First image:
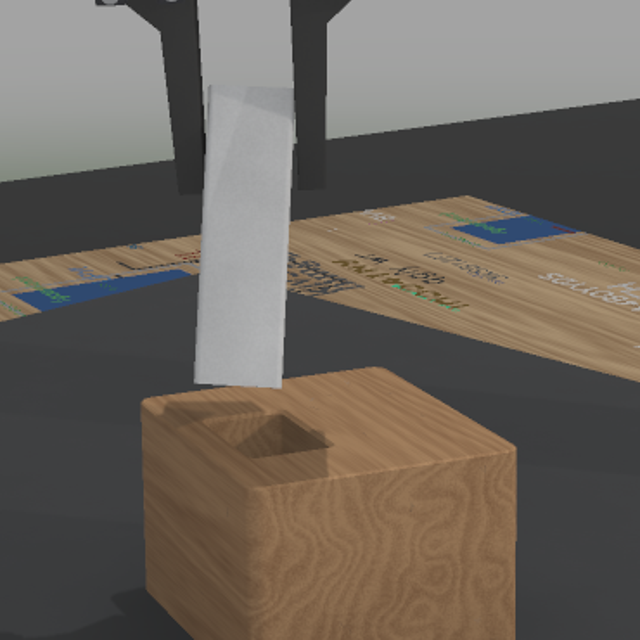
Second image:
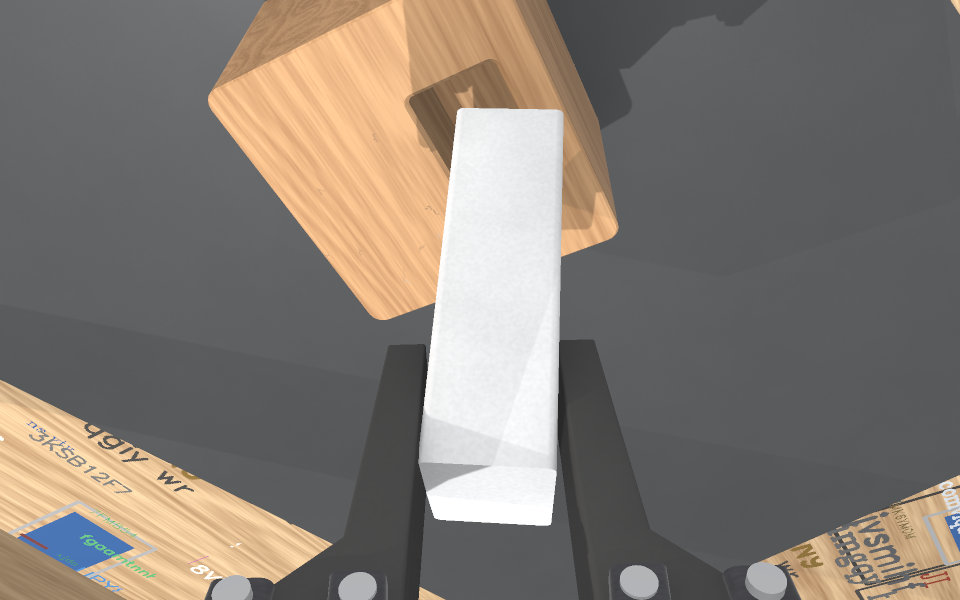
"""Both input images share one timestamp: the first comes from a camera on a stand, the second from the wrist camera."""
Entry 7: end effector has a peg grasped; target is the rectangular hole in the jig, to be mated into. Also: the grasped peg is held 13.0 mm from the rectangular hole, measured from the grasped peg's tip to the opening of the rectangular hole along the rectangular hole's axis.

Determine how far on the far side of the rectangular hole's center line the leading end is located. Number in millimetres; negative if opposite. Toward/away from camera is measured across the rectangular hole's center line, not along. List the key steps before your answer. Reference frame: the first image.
The first image: leading end at (238, 385), rectangular hole at (267, 432)
The second image: leading end at (510, 160), rectangular hole at (480, 138)
Let g be the gap along the axis, d the offset away from the first image's camera, and s the offset to the right in the first image
s ≈ -6.9 mm
In the first image it looks 11.8 mm out along the axis: 0.95 g + 0.32 d = 11.8
In the second image it looks 4.4 mm out along the axis: 0.5 g + 0.87 d + 0.08 s = 4.4
Solving: g = 13.0 mm, d = -1.8 mm
Answer: -1.8
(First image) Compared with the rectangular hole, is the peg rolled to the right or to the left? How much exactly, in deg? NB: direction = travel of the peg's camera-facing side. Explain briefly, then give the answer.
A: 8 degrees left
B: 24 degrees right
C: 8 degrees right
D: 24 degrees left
Across its leading end, its midline runs from (196, 383) to (281, 388)
Matched to the rectangular hole, that would run from (199, 383) to (277, 388)
So it's rolled about 24° to the left
Answer: D
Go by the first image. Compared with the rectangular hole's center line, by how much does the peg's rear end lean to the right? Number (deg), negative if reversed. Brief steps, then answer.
Leading end at (238, 385)
50 mm back along its center line: (248, 188)
If it were straight, that would be at (234, 192)
The difference has a component of 13.4 px to the right
At about 4.0 px/mm, that's 13.4 / 4.0 = 3.4 mm
Its rear end leans asin(3.4 / 50) = 4° that way, so its leading end points to the left
Answer: 4
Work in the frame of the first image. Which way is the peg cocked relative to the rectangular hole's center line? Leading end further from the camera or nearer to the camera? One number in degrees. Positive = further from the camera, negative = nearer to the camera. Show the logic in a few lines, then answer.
If it were straight, the peg would be seen about 72° from end-on
It's seen about 90° from end-on
Its rear end leans 90 - 72 = 18° further from the camera, so its leading end points nearer to the camera
Answer: -18
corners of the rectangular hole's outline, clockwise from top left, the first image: (203, 420), (281, 409), (332, 445), (252, 457)
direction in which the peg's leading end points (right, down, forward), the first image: [-0.06, 0.99, -0.10]
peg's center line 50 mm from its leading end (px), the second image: (497, 368)
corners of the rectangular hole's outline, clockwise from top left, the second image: (406, 101), (494, 61), (550, 174), (469, 206)
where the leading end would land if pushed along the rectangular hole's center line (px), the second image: (510, 130)
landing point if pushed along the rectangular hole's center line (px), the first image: (239, 435)
